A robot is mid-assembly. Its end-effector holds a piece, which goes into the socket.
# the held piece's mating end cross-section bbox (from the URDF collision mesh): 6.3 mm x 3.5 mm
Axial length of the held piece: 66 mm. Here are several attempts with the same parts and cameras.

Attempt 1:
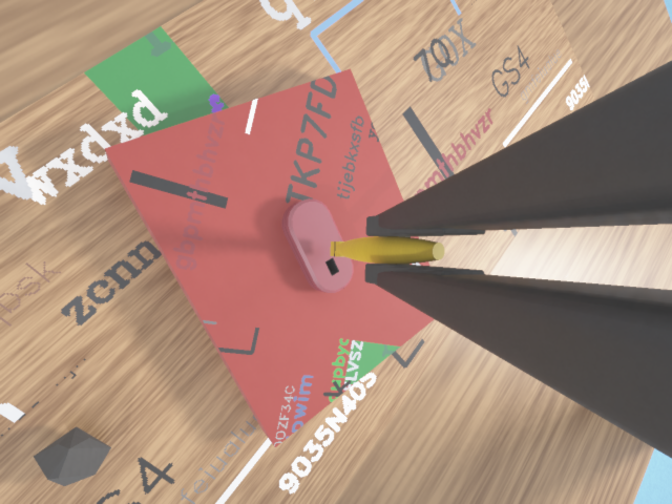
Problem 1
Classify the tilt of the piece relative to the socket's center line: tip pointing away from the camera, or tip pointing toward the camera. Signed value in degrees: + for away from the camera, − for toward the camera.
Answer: +3

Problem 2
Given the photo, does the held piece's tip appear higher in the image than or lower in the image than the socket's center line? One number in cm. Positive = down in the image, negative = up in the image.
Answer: -0.78

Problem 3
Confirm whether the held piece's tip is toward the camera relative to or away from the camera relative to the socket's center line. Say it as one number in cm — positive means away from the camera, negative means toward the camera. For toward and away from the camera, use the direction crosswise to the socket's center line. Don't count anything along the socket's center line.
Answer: -0.23

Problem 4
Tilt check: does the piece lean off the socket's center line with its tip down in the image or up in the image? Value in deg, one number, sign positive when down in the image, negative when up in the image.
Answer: -2

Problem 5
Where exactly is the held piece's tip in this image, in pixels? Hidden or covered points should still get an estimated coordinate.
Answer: [334, 248]

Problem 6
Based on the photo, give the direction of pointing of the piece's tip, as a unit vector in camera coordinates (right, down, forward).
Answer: [-0.43, -0.02, 0.90]

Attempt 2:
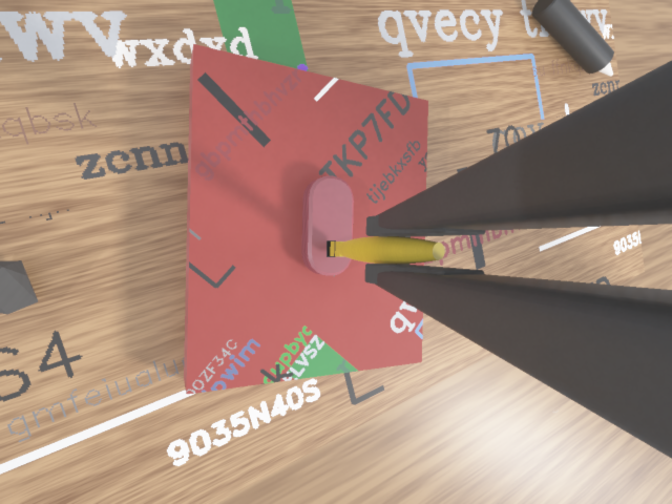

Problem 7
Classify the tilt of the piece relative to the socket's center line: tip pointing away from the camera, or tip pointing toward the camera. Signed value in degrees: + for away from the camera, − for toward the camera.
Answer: 0

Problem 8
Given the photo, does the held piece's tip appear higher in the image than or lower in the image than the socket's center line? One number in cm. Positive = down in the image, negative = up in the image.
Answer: 0.00

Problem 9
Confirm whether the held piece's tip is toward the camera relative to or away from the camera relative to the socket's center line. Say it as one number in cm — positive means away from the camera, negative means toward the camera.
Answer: 0.00

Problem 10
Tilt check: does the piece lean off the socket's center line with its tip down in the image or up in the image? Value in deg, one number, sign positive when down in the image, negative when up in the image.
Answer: 0

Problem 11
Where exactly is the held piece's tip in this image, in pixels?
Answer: [334, 248]

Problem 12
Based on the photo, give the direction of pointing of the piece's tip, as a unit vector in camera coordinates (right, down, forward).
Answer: [-0.43, -0.02, 0.90]

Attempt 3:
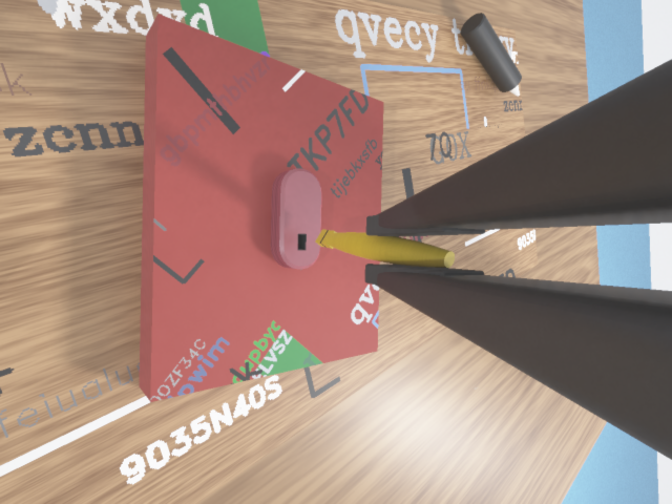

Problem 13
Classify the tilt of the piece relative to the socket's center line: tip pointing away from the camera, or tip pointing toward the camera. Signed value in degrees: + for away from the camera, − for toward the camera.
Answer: +5

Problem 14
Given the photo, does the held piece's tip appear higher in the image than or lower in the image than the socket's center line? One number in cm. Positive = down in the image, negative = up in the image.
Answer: -0.18

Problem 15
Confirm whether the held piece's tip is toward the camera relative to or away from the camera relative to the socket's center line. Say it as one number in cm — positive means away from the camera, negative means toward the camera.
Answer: +0.36

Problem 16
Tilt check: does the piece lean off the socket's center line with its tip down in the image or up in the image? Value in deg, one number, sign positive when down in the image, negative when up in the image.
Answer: -6

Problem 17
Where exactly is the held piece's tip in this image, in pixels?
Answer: [321, 237]

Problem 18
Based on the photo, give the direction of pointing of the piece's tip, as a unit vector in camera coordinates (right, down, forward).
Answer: [-0.56, -0.12, 0.82]

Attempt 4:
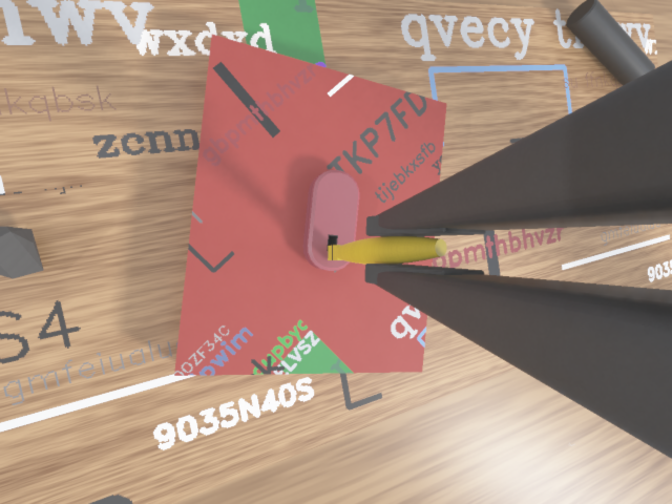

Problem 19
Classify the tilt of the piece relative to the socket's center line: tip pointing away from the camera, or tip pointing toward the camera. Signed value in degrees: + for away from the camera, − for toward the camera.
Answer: -6

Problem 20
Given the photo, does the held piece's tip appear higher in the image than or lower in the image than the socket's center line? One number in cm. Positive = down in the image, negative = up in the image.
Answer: +0.43

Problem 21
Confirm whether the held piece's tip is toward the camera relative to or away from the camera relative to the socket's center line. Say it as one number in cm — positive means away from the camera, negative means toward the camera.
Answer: -0.06

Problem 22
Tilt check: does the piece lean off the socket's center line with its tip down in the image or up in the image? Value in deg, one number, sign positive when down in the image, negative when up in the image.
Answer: +2

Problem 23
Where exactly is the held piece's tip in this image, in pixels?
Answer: [331, 253]

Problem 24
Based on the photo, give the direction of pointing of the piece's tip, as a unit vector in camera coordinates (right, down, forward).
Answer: [-0.45, 0.03, 0.89]

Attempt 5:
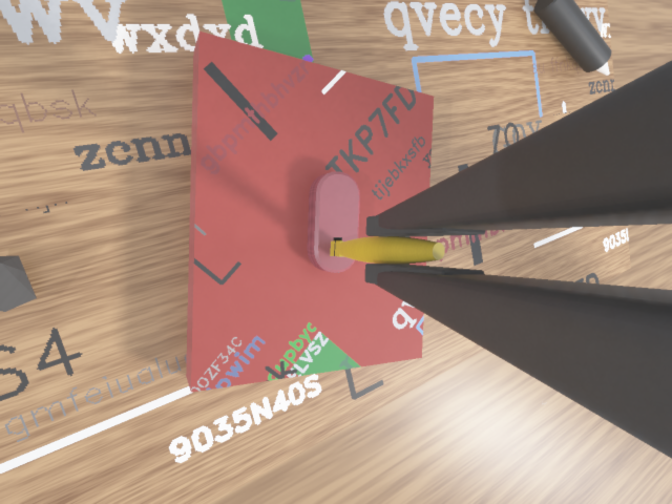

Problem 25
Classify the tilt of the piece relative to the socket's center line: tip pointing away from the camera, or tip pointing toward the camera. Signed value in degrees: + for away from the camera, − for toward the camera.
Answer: +2

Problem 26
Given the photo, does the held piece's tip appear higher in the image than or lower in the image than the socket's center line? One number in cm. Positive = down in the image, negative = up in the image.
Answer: +0.15

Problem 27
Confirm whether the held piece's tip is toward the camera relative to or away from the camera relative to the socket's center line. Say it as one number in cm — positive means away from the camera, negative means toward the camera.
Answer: -0.18

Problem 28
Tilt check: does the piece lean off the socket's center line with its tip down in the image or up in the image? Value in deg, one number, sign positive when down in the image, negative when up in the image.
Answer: +2

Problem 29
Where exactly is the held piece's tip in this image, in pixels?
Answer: [334, 248]

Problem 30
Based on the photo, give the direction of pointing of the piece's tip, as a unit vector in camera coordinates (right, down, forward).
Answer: [-0.43, -0.02, 0.90]

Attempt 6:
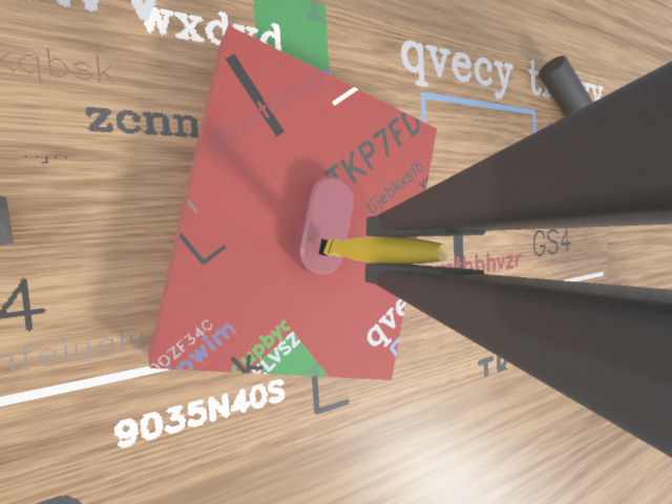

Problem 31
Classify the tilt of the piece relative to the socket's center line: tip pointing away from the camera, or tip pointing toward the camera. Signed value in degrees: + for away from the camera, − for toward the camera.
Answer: 0

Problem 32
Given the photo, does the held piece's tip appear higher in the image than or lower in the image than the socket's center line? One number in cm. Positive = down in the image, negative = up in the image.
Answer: 0.00

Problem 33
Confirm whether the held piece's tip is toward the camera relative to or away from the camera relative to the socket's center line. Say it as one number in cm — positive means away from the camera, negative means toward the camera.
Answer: +0.01

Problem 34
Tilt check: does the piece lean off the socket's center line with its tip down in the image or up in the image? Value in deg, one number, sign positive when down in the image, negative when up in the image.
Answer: 0

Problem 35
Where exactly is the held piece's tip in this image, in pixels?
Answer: [329, 247]

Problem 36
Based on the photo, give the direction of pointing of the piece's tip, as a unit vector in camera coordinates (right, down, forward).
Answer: [-0.48, -0.03, 0.88]
